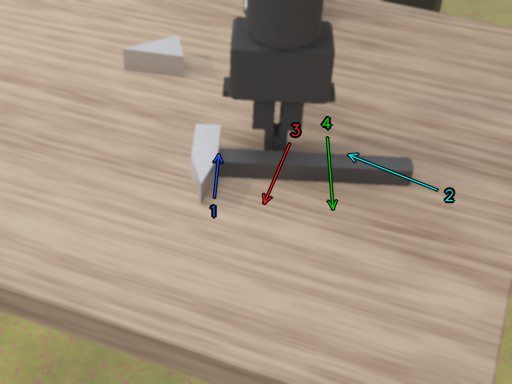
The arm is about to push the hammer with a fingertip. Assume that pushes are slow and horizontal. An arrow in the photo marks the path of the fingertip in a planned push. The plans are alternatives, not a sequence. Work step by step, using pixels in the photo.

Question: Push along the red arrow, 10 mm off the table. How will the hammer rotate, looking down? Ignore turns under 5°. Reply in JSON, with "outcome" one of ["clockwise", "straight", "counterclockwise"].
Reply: Center of mass: [218, 158]
Path: [289, 143] to [264, 203]
Looking along the push, its line passes 52 mm left of the center of mass.
Pushing on the left turns it clockwise.
Answer: {"outcome": "clockwise"}

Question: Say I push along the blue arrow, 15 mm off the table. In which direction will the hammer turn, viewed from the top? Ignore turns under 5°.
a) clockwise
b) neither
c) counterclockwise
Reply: Center of mass: [218, 158]
Path: [214, 197] to [218, 154]
Looking along the push, its line passes 1 mm right of the center of mass.
That leaves almost no lever to turn it.
Answer: b
